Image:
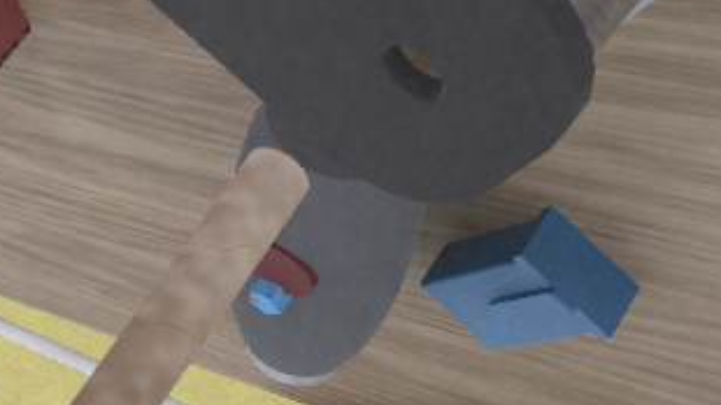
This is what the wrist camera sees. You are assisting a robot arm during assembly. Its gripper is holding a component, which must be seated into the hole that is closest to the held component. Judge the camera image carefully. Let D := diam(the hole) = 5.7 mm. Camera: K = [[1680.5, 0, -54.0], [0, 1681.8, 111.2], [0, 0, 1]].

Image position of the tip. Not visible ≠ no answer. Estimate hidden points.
[283, 164]

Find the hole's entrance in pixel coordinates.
[410, 75]

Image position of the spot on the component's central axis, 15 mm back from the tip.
[190, 298]

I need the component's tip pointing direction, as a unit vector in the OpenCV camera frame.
[0.57, -0.66, 0.49]

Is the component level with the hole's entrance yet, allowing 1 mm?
no

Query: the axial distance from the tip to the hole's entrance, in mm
12.0 mm

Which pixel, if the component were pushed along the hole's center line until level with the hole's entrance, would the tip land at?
[369, 68]

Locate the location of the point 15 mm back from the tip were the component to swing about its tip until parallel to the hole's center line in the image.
[169, 294]

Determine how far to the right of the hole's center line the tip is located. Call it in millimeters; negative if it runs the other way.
-2.8

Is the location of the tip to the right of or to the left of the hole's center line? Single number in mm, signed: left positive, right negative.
+2.8

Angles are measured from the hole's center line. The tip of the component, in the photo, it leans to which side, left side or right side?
left

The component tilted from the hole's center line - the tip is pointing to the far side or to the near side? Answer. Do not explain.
far side

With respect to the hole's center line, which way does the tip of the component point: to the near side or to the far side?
far side

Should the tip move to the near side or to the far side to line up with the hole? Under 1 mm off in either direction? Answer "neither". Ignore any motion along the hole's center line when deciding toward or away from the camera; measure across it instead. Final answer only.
near side

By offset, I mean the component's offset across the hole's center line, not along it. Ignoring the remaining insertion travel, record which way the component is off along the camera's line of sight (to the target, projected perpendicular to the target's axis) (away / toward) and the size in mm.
Away, 3.1 mm
